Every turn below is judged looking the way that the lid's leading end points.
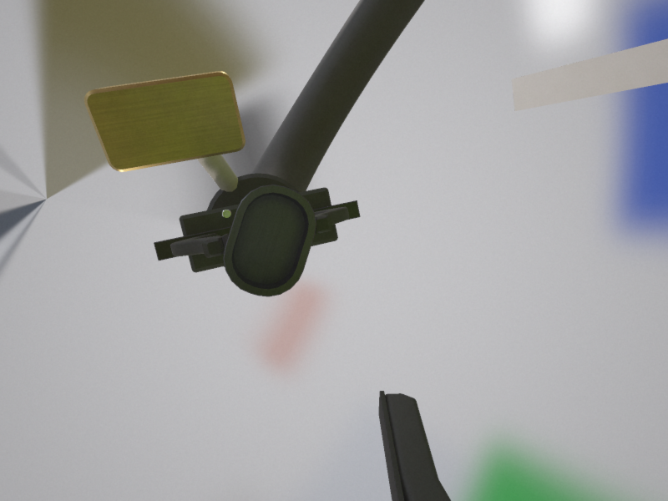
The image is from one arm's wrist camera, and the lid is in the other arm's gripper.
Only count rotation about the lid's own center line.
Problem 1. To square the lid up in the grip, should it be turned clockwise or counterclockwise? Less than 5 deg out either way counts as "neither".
Clockwise

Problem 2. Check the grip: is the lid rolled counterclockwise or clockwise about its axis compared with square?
Counterclockwise
